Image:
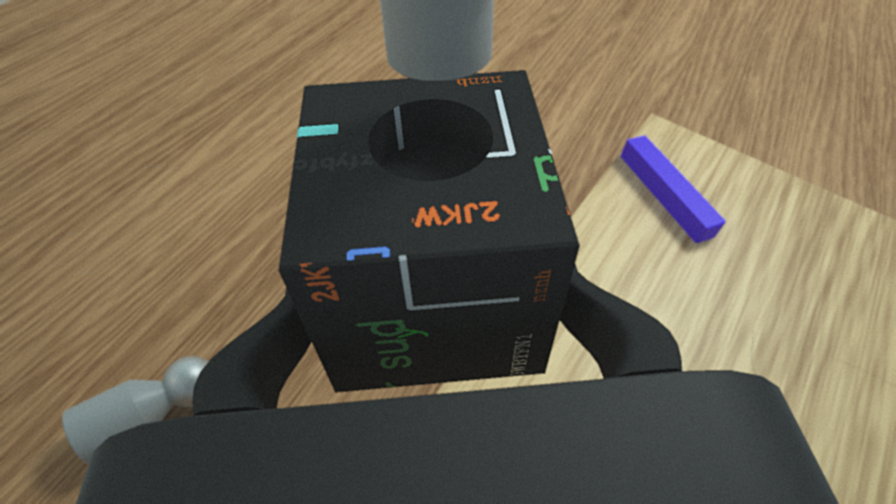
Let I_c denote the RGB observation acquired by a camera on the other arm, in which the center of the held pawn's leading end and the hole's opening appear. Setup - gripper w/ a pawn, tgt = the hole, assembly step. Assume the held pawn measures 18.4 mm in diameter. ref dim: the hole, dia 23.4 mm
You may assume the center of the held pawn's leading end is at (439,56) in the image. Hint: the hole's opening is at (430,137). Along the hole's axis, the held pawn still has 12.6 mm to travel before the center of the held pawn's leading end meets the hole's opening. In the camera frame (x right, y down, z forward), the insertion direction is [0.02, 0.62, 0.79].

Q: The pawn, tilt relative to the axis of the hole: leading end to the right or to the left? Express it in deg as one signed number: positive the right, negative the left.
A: 0
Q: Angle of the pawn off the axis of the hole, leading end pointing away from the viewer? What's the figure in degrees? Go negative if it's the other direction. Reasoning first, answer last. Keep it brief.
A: If it were straight, the pawn would be seen about 58° from end-on
It's seen about 63° from end-on
Its tail end leans 63 - 58 = 5° away from the viewer, so its leading end points toward the viewer
=> -5
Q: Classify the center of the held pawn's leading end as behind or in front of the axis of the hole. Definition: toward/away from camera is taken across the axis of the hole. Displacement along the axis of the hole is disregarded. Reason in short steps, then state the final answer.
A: Leading end at (439,56), hole at (430,137)
Gap along the axis ≈ 12.6 mm
Pushed straight in, it lands at (441,115)
Its miss has a component of 20.7 px away from the viewer
Scale that way ≈ 3.35 px/mm
Offset = 20.7 / 3.35 = 6.2 mm
=> Behind
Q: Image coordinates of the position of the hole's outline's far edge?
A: (429,99)
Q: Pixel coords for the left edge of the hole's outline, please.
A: (368,140)
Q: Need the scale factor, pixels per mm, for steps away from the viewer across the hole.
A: 3.5
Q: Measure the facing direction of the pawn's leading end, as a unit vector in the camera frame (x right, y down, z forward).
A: [0.03, 0.68, 0.73]
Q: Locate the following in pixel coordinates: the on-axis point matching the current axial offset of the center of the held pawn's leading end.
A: (426,77)
